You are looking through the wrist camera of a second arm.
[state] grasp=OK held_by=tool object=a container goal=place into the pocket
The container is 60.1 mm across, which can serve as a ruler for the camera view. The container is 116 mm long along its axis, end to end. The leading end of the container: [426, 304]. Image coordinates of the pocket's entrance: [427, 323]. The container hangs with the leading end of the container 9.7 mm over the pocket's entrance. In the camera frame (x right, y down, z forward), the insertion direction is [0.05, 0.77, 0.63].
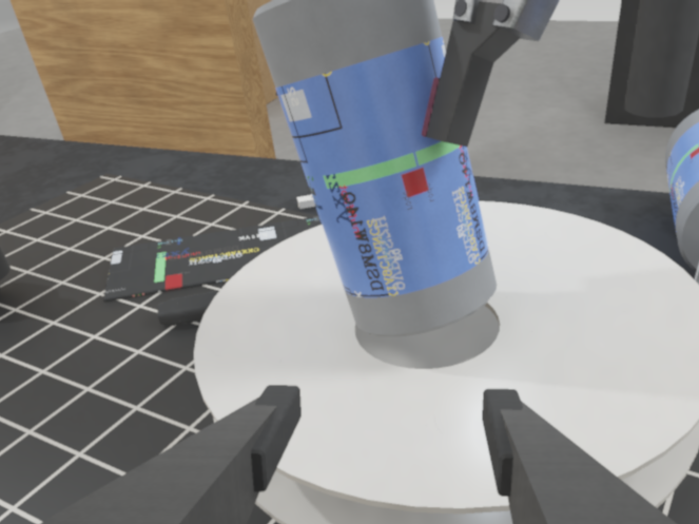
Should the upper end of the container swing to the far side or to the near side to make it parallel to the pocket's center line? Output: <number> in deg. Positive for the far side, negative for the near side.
-12

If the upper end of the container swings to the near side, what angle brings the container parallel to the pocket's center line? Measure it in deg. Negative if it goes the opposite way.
+12

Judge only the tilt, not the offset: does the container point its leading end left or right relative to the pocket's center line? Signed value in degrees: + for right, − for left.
+13
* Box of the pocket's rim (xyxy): [355, 285, 499, 369]
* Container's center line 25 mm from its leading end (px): [410, 247]
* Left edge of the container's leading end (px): [361, 321]
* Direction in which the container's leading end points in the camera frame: [0.26, 0.85, 0.45]
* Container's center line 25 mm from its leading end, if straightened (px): [424, 250]
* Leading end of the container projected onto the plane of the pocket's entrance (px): [427, 324]
